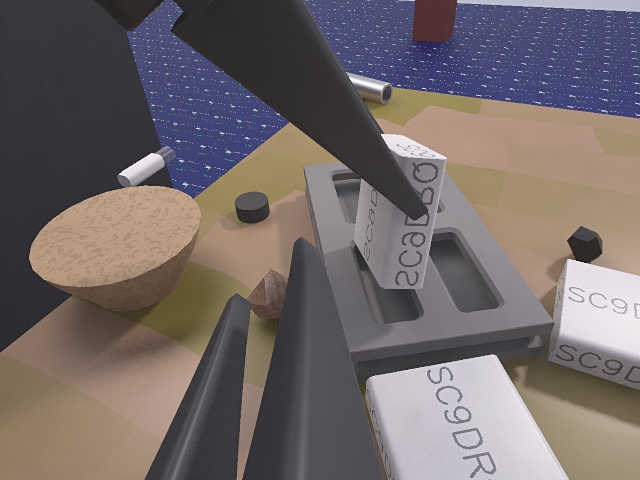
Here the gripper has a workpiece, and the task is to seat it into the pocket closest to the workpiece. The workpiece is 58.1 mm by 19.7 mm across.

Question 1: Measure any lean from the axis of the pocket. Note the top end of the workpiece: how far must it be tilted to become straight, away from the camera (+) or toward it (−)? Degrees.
-18°

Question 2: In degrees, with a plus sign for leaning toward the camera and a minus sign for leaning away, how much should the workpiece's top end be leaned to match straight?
+18°

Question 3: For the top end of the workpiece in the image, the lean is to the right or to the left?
right
